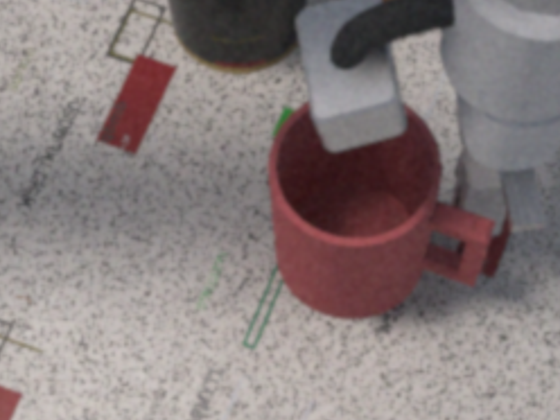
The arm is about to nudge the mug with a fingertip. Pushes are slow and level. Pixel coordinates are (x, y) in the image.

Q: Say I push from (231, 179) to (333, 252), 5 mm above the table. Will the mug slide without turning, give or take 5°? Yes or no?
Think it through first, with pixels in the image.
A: In the image, it goes mostly right.
The center of mass is at (364, 221). Projected to the push's height, it's at (362, 249).
The push's line passes below the center of mass.
Pushing right, below the center of mass, turns it counterclockwise.
Answer: No
